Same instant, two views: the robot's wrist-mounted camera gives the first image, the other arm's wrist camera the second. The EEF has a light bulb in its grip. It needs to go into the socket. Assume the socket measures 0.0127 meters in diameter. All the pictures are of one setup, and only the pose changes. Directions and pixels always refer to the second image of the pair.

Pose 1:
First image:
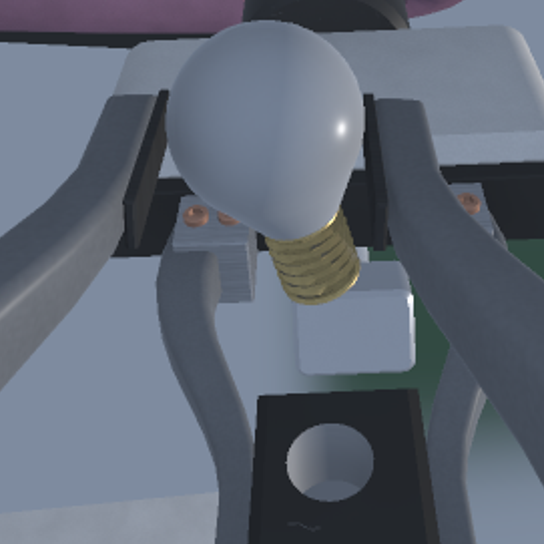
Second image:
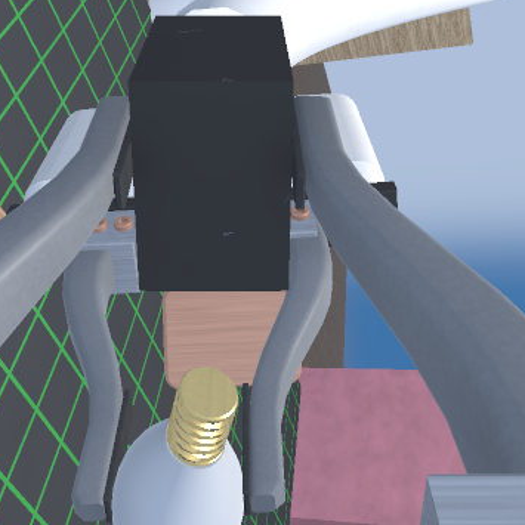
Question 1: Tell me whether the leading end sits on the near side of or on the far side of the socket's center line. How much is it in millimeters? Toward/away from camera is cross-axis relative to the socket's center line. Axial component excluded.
10 mm to the near side

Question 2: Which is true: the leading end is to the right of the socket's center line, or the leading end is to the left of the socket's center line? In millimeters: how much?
1 mm left
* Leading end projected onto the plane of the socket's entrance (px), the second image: (207, 281)

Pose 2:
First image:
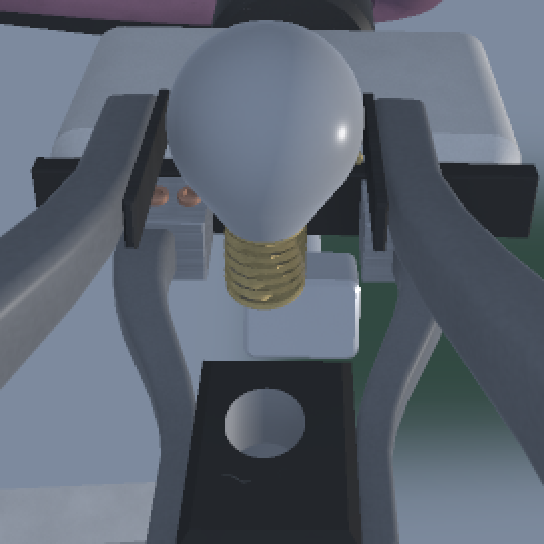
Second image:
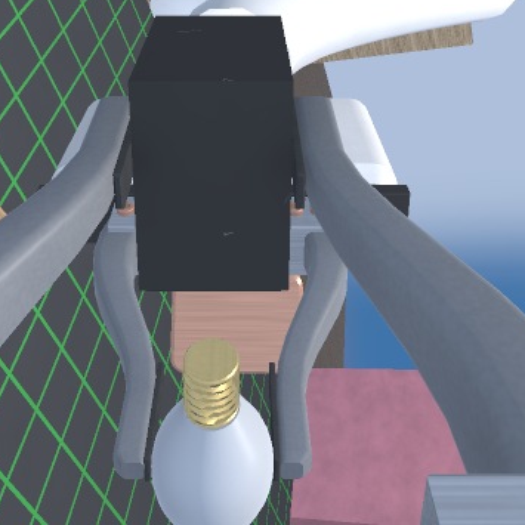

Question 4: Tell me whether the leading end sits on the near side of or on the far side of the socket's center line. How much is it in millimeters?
0 mm

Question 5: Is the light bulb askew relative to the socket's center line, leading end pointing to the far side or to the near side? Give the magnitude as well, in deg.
0 degrees

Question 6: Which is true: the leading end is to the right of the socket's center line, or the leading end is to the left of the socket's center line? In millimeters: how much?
0 mm
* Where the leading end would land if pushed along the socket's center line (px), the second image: (209, 246)

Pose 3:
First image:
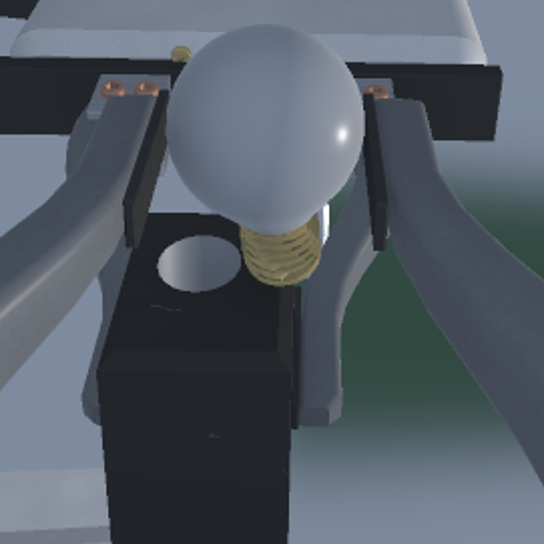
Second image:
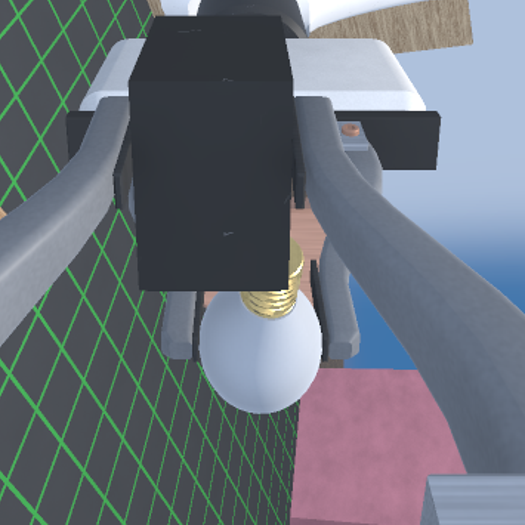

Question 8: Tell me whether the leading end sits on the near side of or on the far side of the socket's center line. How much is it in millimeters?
1 mm to the far side

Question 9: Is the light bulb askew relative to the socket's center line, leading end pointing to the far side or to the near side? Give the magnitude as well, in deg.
13 degrees to the near side

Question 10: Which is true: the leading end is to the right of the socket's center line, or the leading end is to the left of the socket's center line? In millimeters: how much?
13 mm right
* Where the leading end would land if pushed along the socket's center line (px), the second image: (274, 244)

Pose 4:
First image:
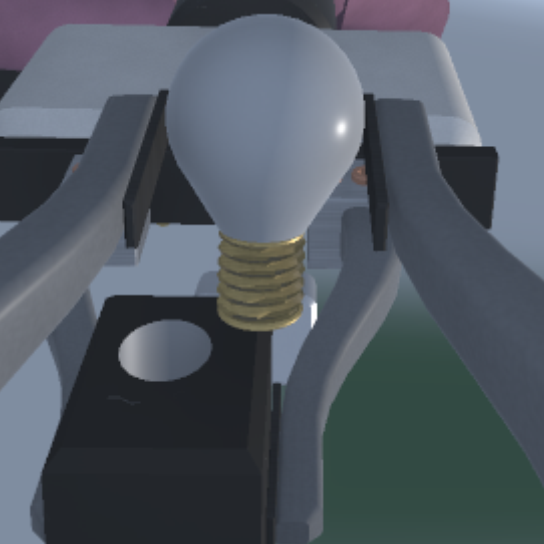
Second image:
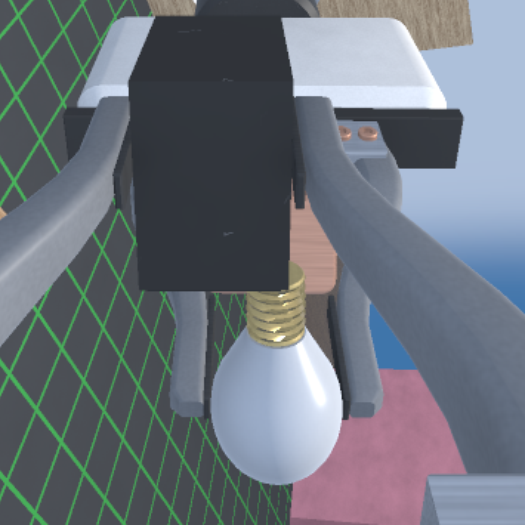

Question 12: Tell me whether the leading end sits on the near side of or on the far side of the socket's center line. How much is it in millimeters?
1 mm to the far side

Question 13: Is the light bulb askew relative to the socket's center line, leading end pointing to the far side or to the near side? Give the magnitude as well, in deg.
11 degrees to the far side

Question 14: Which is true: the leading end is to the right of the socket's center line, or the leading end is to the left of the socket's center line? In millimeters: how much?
13 mm right
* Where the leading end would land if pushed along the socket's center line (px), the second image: (276, 243)

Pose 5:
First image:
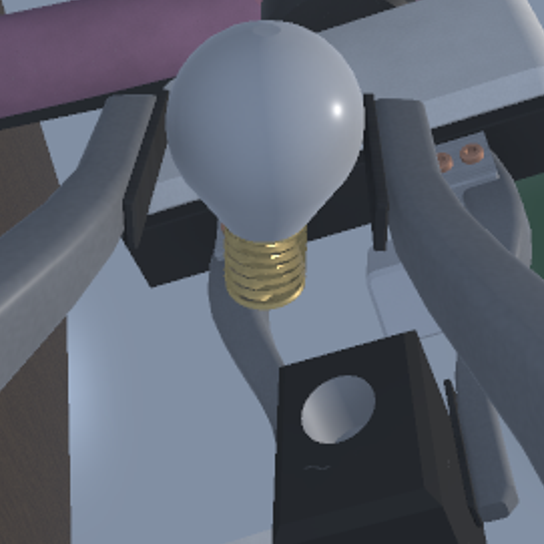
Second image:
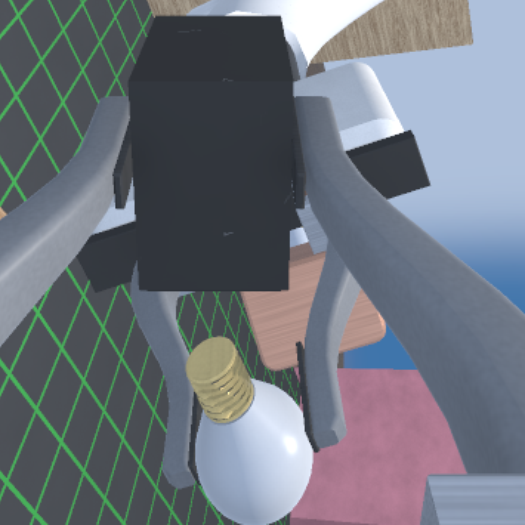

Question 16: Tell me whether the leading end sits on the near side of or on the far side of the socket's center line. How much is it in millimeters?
5 mm to the far side

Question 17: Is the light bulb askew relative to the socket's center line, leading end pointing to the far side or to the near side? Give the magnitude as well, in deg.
1 degree to the far side

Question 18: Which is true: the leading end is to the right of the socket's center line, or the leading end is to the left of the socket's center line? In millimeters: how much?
0 mm
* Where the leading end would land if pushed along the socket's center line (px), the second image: (207, 230)
